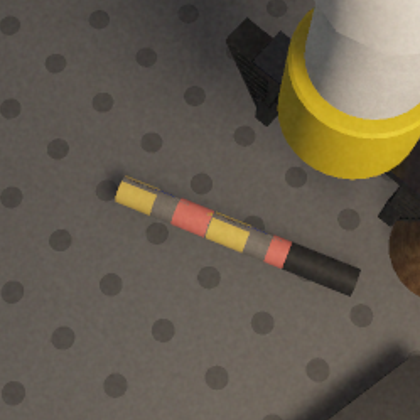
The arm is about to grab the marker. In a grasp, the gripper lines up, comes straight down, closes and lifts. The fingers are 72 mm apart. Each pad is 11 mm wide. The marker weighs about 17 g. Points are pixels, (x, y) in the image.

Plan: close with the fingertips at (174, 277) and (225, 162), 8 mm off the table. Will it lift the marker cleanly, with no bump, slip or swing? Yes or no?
Yes
